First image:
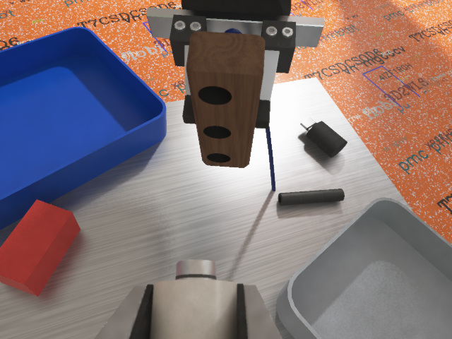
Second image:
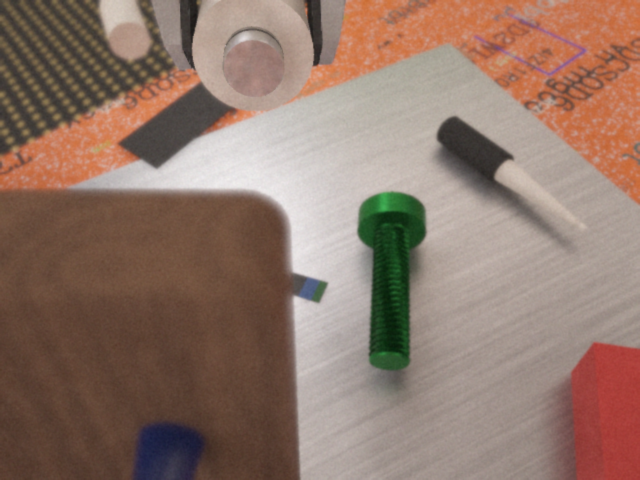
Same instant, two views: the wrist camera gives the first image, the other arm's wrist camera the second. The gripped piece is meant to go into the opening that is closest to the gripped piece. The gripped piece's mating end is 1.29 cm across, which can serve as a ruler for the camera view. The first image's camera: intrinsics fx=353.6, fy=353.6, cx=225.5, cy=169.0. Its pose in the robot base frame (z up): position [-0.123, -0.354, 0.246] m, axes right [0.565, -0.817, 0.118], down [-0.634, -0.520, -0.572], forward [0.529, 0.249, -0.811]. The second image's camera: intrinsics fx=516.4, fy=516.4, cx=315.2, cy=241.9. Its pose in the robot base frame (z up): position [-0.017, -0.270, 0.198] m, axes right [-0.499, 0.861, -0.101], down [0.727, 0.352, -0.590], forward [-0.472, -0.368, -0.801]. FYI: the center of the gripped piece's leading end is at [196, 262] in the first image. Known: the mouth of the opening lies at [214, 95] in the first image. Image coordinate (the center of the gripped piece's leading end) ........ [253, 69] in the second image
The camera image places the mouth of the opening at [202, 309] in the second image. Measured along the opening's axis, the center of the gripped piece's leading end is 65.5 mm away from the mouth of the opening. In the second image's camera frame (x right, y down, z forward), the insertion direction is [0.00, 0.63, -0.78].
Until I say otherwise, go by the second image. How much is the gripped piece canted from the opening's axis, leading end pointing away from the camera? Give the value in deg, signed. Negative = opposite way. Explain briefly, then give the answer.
Leading end at [253, 69]
30 mm back along its center line: [253, 19]
If it were straight, that would be at [264, 26]
The difference has a component of 3.7 px toward the camera
At about 4.06 px/mm, that's 3.7 / 4.06 = 0.9 mm
Its back end leans asin(0.9 / 30) = 2° that way, so its leading end points away from the camera
Answer: 2
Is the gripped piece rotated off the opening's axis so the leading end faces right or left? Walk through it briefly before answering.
Leading end at [253, 69]
30 mm back along its center line: [253, 19]
If it were straight, that would be at [264, 26]
The difference has a component of 12.4 px left
At about 4.06 px/mm, that's 12.4 / 4.06 = 3.1 mm
Its back end leans asin(3.1 / 30) = 6° that way, so its leading end points right
Answer: right
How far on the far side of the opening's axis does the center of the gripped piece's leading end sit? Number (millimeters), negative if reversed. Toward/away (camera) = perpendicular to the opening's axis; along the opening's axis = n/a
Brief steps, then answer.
The second image: leading end at [253, 69], opening at [202, 309]
The first image: leading end at [196, 262], opening at [214, 95]
Let g be the gap along the axis, d the offset away from the second image's camera, and s the offset to the right in the second image
s ≈ -1.0 mm
In the second image it looks 50.4 mm out along the axis: 0.74 g - 0.68 d - 0.01 s = 50.4
In the first image it looks 53.6 mm out along the axis: 0.85 g + 0.49 d + 0.21 s = 53.6
Solving: g = 65.2 mm, d = -3.2 mm
Answer: -3.2
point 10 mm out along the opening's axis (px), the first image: [212, 117]
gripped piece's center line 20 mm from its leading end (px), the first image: [194, 330]
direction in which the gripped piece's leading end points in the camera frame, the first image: [-0.01, -0.91, 0.41]
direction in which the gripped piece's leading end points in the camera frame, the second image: [0.09, 0.67, -0.74]
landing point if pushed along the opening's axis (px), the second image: [197, 289]
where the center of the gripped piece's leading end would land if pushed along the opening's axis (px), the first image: [214, 91]
